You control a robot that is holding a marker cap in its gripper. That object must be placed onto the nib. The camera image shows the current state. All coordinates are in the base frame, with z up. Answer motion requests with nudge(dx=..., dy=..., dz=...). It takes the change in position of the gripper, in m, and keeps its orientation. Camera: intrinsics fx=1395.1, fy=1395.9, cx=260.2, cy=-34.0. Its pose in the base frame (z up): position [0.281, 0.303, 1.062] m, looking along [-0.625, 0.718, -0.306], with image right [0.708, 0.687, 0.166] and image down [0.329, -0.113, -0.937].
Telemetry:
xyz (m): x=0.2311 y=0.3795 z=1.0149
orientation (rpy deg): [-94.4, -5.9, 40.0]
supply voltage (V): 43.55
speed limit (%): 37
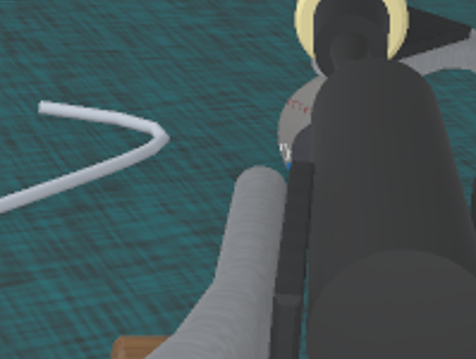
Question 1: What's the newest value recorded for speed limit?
37%
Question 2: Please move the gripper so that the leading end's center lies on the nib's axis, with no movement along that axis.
nudge(dx=-0.0015, dy=-0.0014, dz=-0.0016)
